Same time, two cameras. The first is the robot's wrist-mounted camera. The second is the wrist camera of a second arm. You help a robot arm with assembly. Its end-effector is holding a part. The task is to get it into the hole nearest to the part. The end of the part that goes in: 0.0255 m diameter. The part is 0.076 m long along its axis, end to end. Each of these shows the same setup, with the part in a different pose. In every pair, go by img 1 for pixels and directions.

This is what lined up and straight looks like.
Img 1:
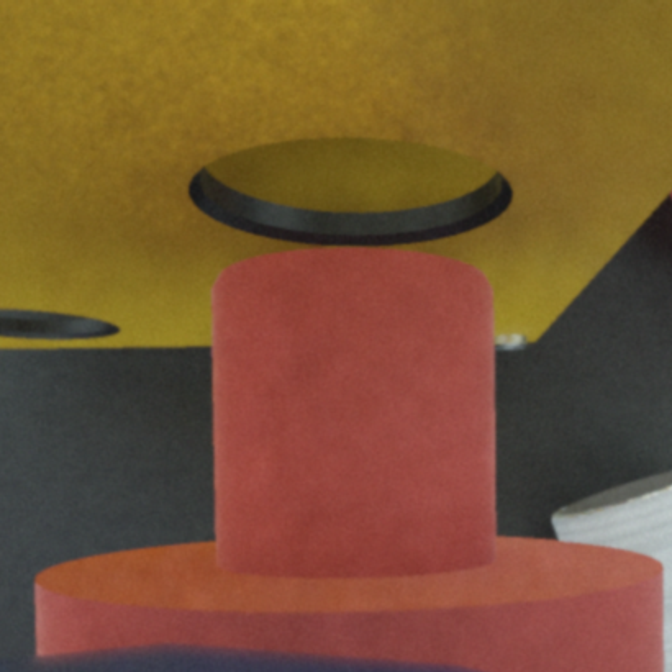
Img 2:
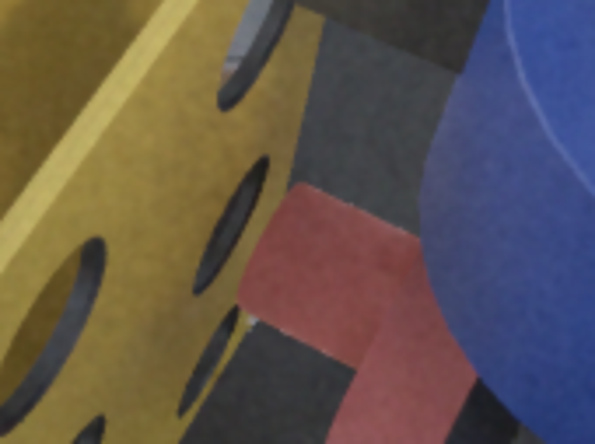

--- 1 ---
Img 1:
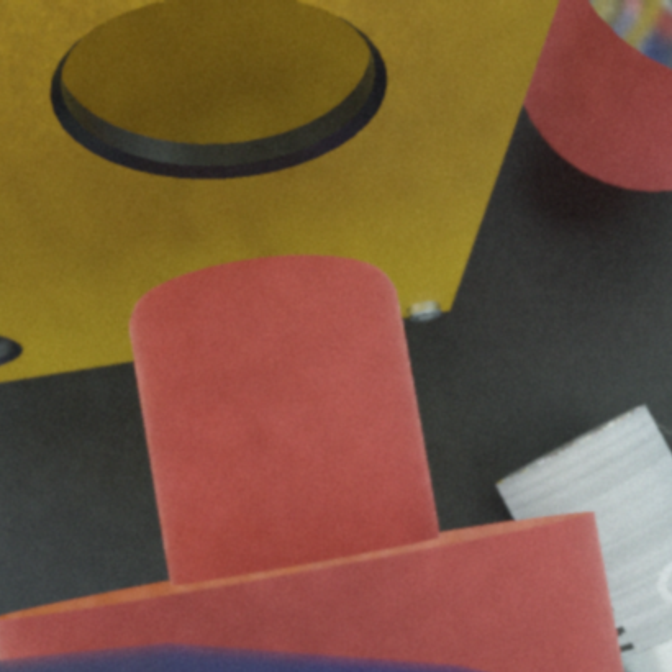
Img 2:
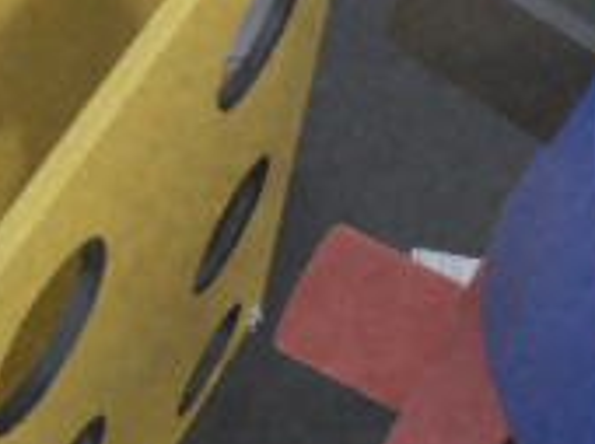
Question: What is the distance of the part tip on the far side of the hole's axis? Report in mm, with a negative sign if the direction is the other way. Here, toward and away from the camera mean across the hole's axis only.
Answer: +6.9
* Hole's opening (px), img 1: (227, 104)
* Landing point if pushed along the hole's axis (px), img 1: (237, 142)
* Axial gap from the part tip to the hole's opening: 16.0 mm

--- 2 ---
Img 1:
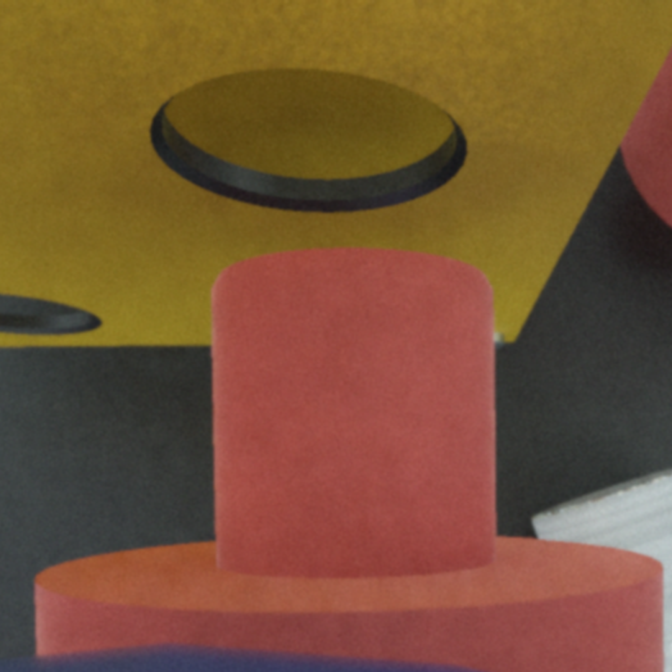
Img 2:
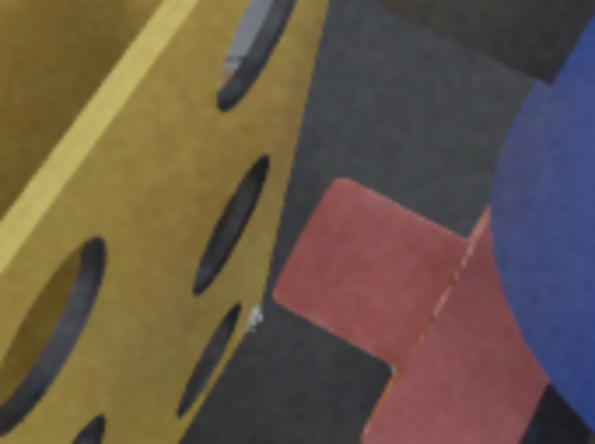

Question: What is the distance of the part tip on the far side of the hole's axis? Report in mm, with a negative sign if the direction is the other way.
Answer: -1.7
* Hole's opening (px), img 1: (312, 154)
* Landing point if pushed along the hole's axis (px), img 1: (353, 147)
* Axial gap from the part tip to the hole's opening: 12.6 mm

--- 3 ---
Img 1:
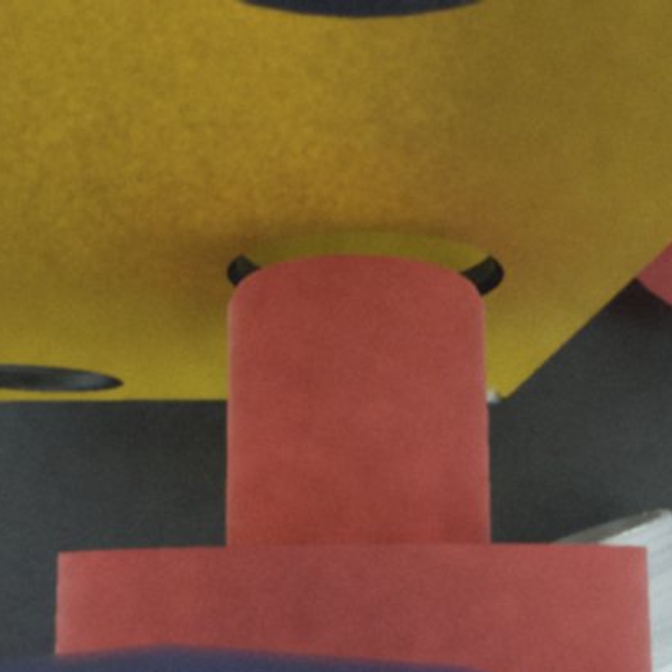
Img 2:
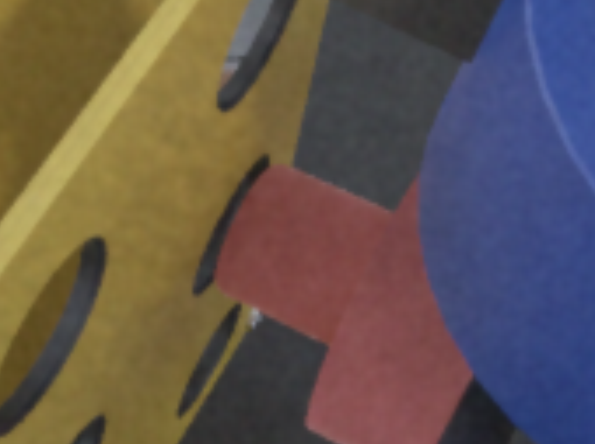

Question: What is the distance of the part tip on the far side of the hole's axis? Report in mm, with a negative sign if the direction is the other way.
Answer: -4.0
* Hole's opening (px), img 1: (366, 280)
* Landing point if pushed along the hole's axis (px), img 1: (357, 268)
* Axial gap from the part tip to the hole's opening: 3.3 mm
